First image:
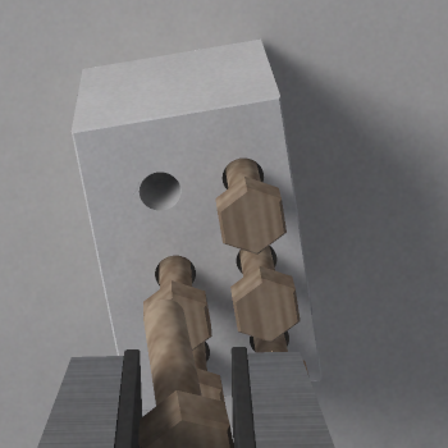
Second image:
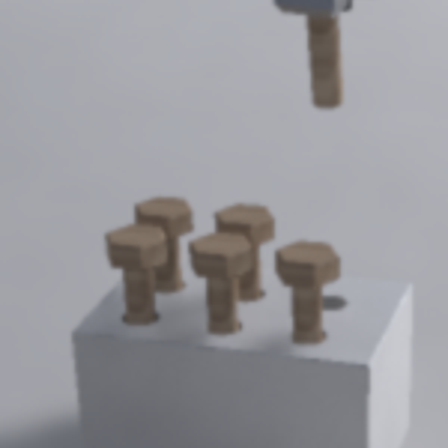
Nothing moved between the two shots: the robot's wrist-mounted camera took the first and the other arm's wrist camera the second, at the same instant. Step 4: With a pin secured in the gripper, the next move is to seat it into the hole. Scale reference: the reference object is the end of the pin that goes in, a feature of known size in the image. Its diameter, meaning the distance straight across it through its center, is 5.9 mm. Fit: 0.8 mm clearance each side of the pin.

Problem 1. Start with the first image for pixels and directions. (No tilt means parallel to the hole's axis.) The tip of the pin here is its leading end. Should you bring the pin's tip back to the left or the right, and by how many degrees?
The right, 5°

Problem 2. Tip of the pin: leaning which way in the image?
Left

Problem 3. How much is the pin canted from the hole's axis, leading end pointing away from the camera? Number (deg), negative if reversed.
-2
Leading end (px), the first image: (163, 315)
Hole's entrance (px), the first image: (160, 191)
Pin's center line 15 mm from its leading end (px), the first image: (175, 382)
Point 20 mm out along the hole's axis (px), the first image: (161, 246)
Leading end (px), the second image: (328, 103)
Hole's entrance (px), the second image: (328, 303)
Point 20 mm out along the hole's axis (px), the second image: (327, 207)
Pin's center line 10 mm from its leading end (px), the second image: (324, 51)
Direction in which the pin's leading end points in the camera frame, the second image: [0.09, 0.83, 0.55]
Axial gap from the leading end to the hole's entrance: 40.4 mm
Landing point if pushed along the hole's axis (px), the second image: (328, 303)
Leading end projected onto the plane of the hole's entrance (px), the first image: (160, 190)
